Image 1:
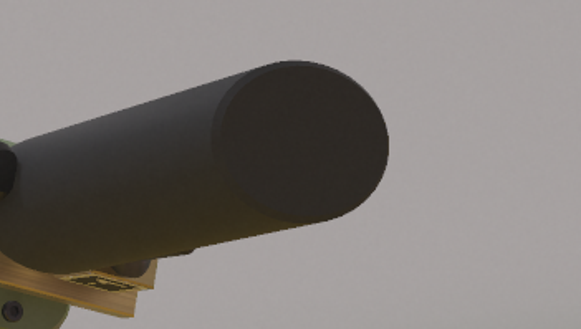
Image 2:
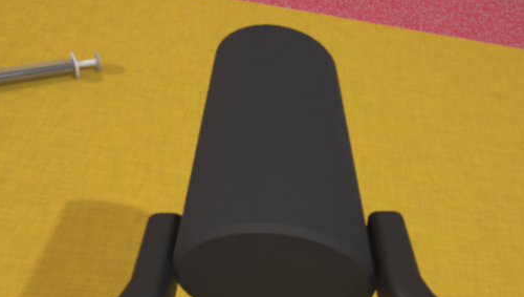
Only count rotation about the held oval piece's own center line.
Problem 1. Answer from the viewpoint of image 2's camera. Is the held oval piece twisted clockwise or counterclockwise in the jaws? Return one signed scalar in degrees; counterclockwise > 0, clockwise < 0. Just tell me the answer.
-17
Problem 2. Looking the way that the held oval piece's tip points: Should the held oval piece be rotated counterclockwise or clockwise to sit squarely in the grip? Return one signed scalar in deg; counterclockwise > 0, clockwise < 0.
17
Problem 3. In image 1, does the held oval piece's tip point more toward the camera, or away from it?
toward
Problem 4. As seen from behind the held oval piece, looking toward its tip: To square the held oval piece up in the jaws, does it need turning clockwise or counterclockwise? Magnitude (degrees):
counterclockwise, 17°
